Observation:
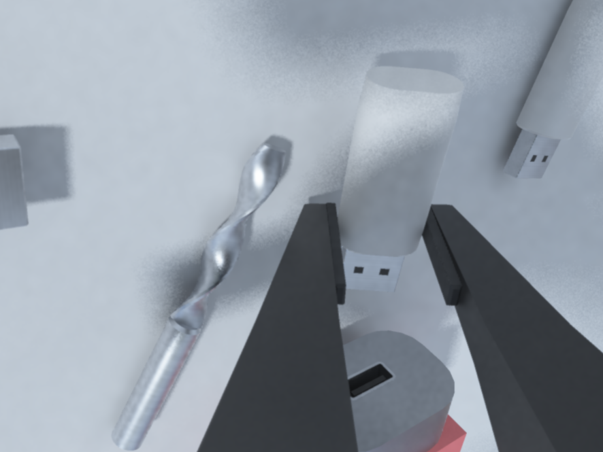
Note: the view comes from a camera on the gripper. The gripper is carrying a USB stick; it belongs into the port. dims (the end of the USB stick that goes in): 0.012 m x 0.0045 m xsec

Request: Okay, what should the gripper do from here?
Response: Swing the USB stick's back end 4° left, pivoting on its leading end. Twist it 33° counterclockwise, as seen from its back end. Move the USB stick 0.004 m right and 0.003 m towards the camera. Then slide it straight in.
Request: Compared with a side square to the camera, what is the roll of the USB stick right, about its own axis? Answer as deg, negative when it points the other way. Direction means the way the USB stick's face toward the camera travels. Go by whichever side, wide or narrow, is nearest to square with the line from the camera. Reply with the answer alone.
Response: 15
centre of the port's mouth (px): [366, 380]
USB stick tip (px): [365, 283]
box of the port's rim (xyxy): [339, 363, 393, 398]
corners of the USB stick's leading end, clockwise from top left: [336, 274], [391, 278], [394, 293], [338, 289]
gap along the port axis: 0.026 m
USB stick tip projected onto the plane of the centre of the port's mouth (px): [353, 367]
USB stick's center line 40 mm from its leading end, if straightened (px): [390, 106]
